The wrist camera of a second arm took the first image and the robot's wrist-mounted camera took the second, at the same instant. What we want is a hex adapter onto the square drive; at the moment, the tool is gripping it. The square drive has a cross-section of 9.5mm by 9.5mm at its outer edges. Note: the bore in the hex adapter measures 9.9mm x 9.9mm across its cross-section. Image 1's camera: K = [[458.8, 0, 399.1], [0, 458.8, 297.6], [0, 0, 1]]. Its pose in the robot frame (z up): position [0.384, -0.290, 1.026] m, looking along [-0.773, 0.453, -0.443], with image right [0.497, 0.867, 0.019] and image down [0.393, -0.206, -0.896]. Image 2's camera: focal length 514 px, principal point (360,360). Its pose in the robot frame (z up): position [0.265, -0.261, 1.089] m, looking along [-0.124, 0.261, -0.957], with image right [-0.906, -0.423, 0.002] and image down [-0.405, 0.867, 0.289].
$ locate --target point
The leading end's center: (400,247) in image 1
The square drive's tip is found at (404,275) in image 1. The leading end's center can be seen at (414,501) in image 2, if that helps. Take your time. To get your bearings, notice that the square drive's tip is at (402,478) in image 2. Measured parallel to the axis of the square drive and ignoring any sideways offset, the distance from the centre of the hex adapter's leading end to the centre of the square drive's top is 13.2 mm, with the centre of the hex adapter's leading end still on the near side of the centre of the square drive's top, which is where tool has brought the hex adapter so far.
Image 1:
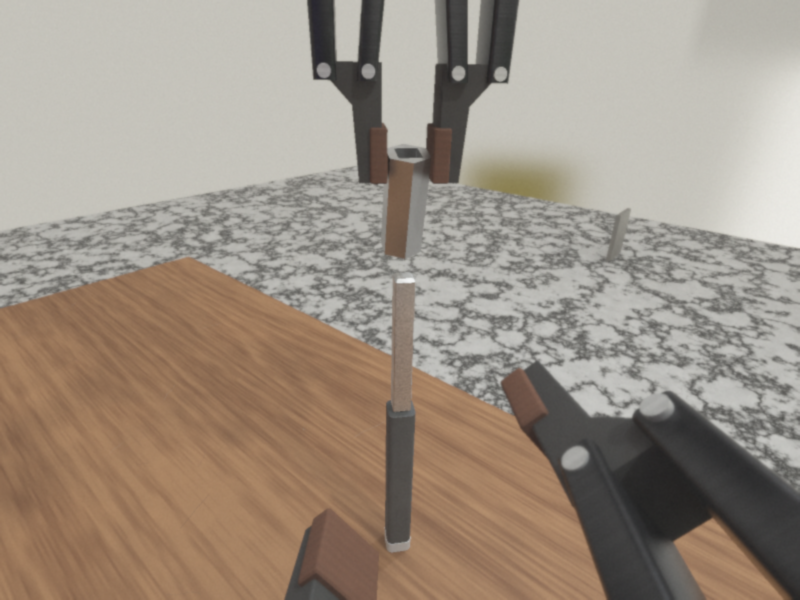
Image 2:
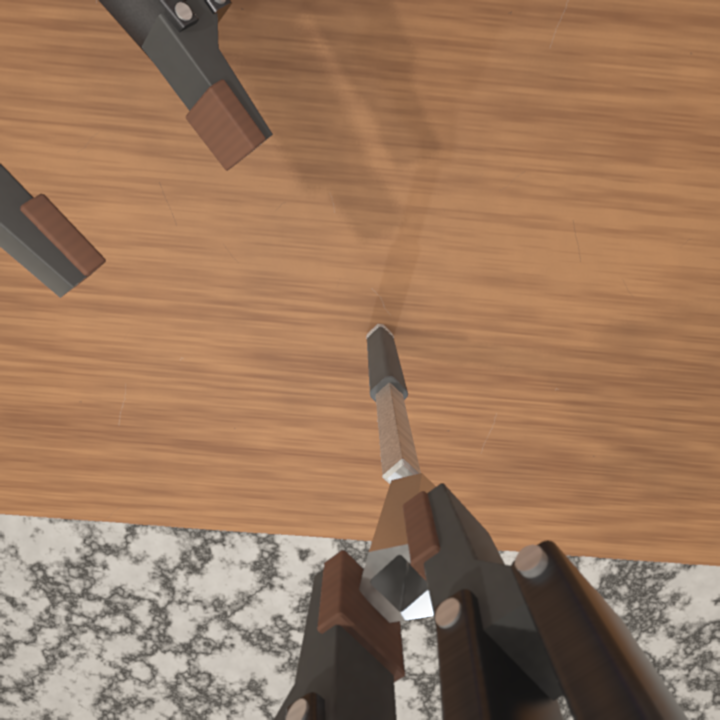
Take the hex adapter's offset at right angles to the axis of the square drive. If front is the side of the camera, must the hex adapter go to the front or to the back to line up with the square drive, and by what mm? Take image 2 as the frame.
To the front, 0.7 mm.
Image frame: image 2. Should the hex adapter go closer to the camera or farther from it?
Closer
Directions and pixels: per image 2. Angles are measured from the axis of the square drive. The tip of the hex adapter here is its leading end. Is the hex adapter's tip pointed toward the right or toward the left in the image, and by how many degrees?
Toward the right, 8°
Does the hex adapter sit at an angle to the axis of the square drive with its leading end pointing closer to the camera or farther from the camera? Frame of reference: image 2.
Farther
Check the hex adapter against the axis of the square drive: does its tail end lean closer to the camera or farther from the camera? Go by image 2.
Closer
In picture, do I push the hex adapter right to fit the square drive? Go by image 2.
No
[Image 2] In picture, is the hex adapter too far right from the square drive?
Yes
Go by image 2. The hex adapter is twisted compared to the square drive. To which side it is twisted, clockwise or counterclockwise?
Counterclockwise
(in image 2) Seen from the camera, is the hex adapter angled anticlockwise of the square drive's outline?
Yes
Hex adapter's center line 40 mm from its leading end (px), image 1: (407,163)
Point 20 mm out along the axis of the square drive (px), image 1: (405,234)
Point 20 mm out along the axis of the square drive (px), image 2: (408,514)
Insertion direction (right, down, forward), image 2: [0.00, -0.29, 0.96]
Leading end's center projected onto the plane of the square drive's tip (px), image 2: (410,479)
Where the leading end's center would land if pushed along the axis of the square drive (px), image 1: (400,274)
